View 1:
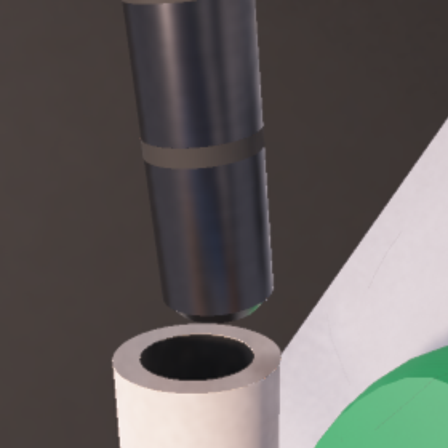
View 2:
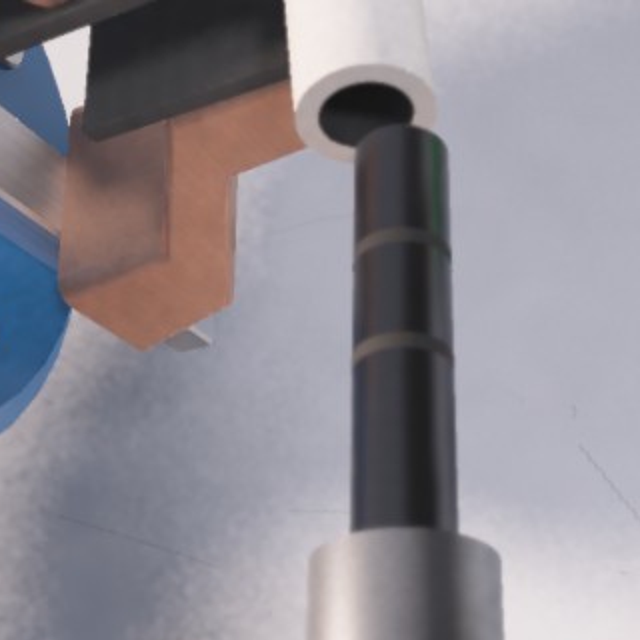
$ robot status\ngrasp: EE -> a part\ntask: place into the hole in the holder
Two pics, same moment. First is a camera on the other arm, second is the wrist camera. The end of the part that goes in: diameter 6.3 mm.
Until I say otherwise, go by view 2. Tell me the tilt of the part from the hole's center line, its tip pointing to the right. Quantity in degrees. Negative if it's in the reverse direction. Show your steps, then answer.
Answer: Tip at (401, 147)
30 mm back along its center line: (404, 564)
If it were straight, that would be at (452, 569)
The difference has a component of 47.3 px to the left
At about 17.36 px/mm, that's 47.3 / 17.36 = 2.7 mm
Its tail end leans asin(2.7 / 30) = 5° that way, so its tip points to the right
So: +5
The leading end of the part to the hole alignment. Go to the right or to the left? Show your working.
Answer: Tip at (401, 147), hole at (366, 116)
Gap along the axis ≈ 2.4 mm
Pushed straight in, it lands at (398, 118)
Its miss has a component of 31.4 px to the right
Scale that way ≈ 14.8 px/mm
Offset = 31.4 / 14.8 = 2.1 mm
So: Left
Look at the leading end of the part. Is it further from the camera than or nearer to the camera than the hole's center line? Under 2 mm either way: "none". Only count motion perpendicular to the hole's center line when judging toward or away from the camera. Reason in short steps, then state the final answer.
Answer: View 2: tip at (401, 147), hole at (366, 116)
View 1: tip at (219, 306), hole at (196, 356)
Let g be the gap along the axis, d the offset away from view 2's camera, and s the offset to the right in view 2
s ≈ 2.1 mm
In view 2 it looks 2.2 mm out along the axis: 0.76 g + 0.65 d - 0.01 s = 2.2
In view 1 it looks 2.9 mm out along the axis: 0.91 g - 0.16 d + 0.38 s = 2.9
Solving: g = 2.4 mm, d = 0.6 mm
So: none
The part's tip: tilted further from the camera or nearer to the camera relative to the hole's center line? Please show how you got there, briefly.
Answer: If it were straight, the part would be seen about 51° from end-on
It's seen about 49° from end-on
Its tail end leans 51 - 49 = 2° nearer to the camera, so its tip points further from the camera
So: Further
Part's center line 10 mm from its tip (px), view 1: (201, 130)
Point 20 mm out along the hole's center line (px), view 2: (395, 379)
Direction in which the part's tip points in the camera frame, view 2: [-0.01, -0.93, 0.38]
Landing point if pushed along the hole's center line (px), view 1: (220, 344)
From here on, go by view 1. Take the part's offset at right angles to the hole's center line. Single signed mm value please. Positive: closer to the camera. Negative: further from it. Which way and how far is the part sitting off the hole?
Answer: -1.7
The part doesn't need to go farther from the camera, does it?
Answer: No, it doesn't.
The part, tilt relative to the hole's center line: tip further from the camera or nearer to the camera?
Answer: Further
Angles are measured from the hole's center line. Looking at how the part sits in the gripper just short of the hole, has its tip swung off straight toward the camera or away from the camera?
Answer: Its tip has swung 4° away from the camera.
